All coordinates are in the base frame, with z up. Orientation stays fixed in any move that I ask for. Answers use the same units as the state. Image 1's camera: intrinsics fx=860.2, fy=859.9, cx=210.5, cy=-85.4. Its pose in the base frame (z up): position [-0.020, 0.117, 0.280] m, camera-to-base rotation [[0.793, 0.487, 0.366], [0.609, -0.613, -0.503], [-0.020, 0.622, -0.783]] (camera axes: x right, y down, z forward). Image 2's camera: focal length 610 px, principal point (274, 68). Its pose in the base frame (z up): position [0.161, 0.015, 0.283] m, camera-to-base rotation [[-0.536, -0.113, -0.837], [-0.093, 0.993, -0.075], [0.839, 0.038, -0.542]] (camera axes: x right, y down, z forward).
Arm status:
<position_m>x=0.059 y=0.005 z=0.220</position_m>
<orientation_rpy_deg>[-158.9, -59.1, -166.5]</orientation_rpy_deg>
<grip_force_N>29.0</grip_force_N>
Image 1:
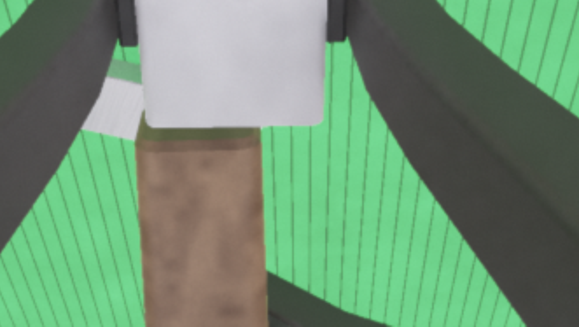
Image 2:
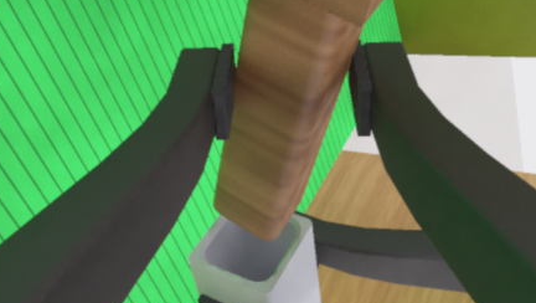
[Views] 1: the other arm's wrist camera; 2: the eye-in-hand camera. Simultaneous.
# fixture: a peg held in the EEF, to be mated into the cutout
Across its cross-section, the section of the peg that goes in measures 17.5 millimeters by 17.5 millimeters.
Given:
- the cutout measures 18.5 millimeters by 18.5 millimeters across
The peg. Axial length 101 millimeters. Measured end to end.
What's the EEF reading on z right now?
0.220
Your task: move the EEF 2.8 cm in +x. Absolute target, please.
x=0.087 y=0.005 z=0.220
